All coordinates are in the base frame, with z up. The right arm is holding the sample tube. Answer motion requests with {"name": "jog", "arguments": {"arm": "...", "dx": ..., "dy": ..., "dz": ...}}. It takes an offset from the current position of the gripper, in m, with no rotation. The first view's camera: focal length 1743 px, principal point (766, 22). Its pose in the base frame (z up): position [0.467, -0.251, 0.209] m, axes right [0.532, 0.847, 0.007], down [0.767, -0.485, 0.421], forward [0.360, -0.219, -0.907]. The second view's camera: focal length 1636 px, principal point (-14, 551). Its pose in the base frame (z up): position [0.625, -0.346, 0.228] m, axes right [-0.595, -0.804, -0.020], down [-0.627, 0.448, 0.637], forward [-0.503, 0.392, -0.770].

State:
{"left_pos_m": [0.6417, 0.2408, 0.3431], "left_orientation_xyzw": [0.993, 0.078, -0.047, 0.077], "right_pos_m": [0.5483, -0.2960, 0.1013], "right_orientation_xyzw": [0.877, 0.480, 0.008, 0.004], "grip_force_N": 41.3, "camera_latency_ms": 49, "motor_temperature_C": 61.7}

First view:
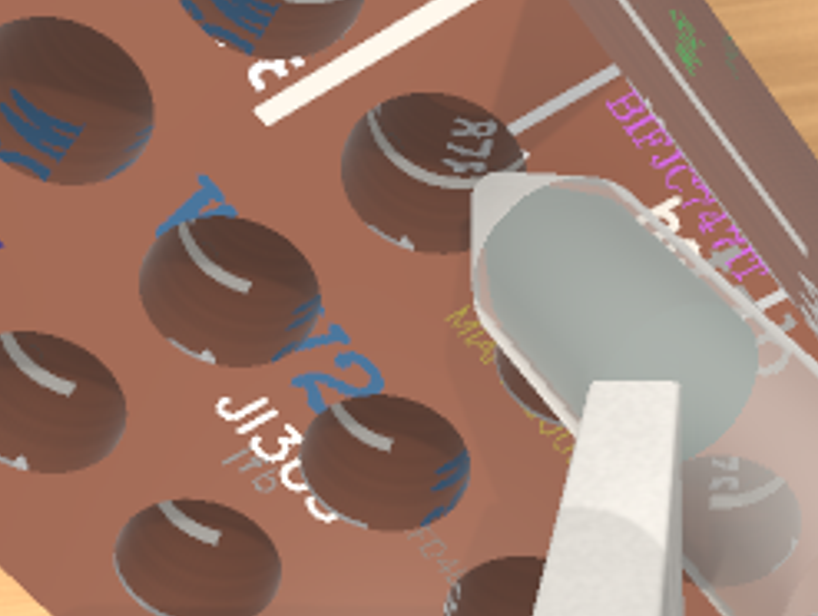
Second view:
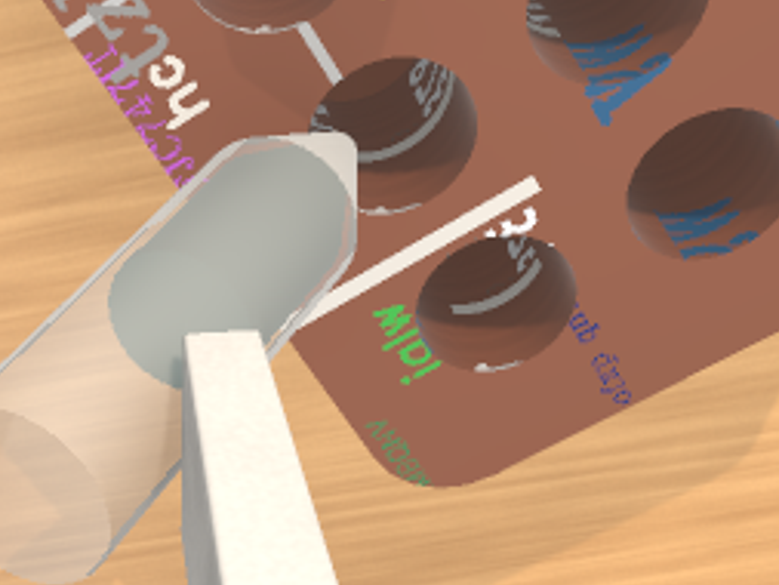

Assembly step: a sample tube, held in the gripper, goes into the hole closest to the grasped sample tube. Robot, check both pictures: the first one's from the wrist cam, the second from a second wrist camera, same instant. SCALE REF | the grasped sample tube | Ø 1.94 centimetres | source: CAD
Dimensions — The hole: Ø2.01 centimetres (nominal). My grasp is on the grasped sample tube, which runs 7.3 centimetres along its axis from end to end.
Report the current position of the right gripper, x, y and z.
[0.5483, -0.2960, 0.1013]
